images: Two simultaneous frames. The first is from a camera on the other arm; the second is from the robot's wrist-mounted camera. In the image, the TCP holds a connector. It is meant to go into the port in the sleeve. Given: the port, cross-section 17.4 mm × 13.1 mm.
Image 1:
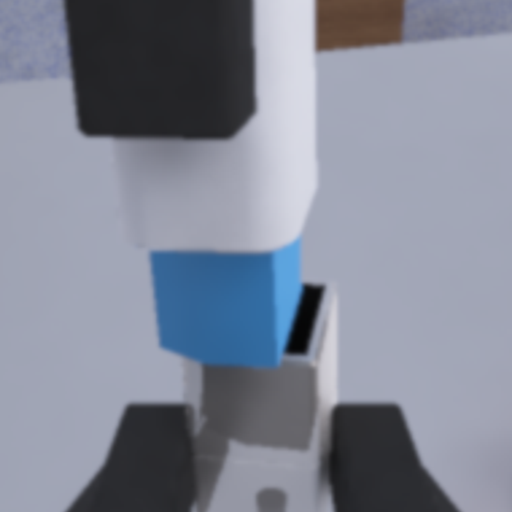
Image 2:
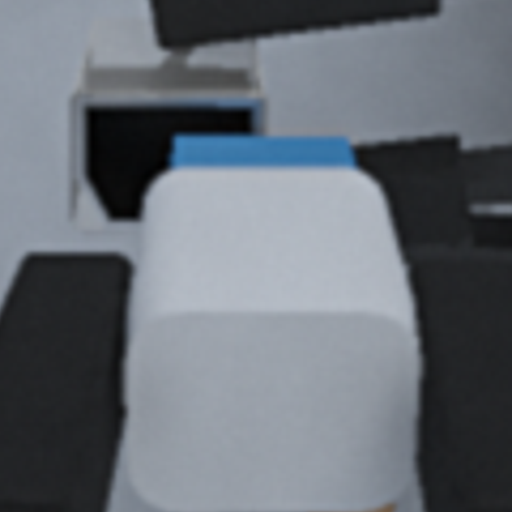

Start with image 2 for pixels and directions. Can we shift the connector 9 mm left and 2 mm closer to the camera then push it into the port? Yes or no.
Yes. It's already straight, so go ahead.
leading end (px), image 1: (232,324)
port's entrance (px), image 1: (264,314)
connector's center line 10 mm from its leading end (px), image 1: (226,240)
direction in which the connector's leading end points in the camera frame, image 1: [0.04, 0.91, 0.41]
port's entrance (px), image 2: (168,164)
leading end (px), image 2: (261,194)
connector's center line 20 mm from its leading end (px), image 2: (266,288)
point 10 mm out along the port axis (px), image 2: (166,203)
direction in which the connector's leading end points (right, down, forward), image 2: [-0.04, -0.29, 0.96]
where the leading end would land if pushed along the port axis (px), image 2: (259,179)
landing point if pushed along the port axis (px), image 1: (234,355)
